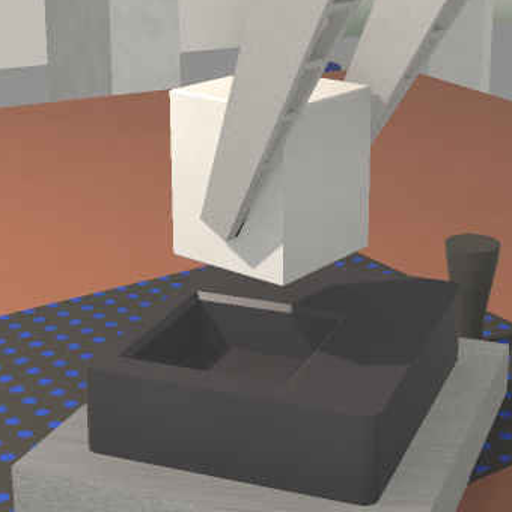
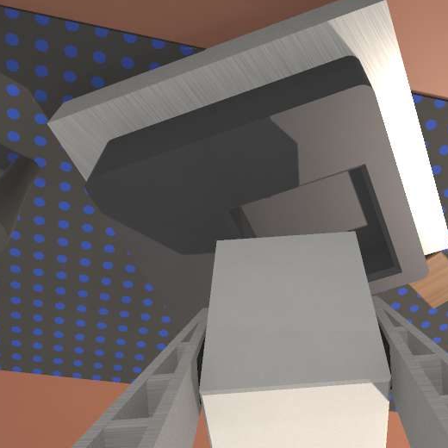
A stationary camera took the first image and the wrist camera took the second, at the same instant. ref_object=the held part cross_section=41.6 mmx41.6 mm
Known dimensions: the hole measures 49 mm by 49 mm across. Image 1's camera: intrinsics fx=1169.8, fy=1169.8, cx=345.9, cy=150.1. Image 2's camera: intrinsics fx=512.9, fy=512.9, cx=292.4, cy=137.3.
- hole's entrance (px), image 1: (238, 333)
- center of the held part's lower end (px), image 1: (272, 251)
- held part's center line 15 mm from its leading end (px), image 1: (272, 203)
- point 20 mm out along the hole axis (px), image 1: (238, 271)
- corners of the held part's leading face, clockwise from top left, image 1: (176, 255), (263, 220), (365, 247), (282, 286)
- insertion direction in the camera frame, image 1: [-0.02, 0.96, 0.26]
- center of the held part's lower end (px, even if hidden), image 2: (289, 285)
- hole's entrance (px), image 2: (315, 243)
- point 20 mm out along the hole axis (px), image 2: (321, 283)
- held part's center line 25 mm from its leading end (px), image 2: (293, 351)
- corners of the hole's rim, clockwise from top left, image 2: (227, 213), (361, 170), (396, 270), (276, 306)
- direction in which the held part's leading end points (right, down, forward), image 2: [-0.05, -0.48, 0.87]
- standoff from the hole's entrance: 24.4 mm
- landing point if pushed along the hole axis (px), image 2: (286, 235)
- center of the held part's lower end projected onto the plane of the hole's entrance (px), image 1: (272, 325)
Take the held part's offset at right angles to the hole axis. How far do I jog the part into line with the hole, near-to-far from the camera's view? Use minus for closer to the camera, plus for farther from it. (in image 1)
-5.3 mm
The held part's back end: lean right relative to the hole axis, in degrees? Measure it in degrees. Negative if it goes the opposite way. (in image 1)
0.0
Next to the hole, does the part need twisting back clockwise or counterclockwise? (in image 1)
counterclockwise
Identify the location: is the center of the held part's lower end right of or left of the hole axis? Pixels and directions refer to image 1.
right
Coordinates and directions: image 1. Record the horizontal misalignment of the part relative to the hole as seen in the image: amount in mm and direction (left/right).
10.2 mm right
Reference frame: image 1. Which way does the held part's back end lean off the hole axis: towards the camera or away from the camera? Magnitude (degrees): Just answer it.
0.0 deg
